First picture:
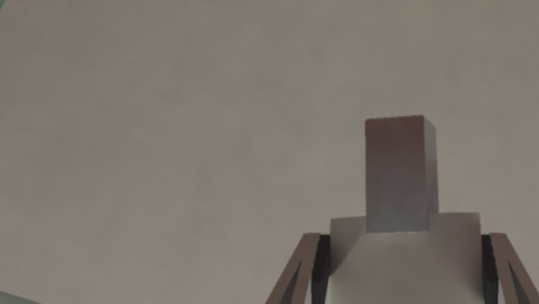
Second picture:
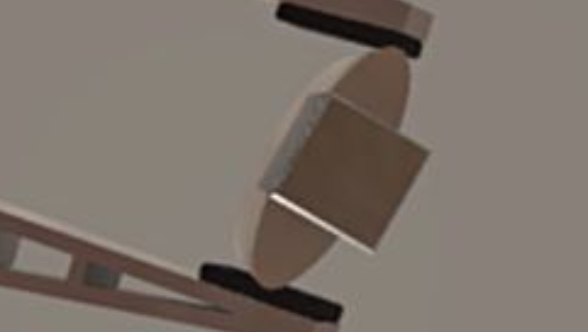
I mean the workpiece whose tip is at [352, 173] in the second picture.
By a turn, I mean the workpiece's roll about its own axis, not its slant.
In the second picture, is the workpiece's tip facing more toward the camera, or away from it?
toward

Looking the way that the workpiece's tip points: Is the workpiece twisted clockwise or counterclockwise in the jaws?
counterclockwise

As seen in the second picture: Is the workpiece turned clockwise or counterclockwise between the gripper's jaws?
clockwise
